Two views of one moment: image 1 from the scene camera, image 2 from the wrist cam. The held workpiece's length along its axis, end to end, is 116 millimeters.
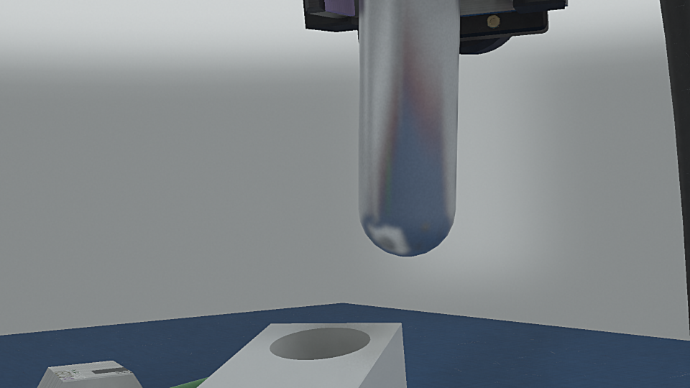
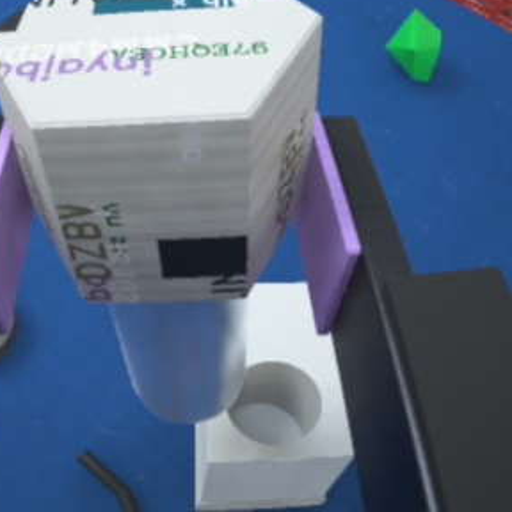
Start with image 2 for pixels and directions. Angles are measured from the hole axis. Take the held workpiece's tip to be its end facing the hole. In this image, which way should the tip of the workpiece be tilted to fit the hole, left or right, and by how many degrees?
Left, 5 degrees

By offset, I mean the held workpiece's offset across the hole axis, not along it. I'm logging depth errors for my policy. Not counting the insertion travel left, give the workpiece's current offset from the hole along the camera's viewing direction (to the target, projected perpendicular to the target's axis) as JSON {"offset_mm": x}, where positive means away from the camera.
{"offset_mm": -14}

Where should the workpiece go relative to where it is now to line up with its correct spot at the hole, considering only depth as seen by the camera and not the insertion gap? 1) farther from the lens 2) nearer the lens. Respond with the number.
1

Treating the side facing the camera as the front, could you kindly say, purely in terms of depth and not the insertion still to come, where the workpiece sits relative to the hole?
In front of it

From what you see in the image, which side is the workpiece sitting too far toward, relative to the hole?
The left

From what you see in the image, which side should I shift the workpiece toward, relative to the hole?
The right

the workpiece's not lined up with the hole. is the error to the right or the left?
to the left

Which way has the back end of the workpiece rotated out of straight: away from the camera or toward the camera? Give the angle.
Toward the camera, 2°

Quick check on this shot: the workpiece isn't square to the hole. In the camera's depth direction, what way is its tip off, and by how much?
Away from the camera, 2°
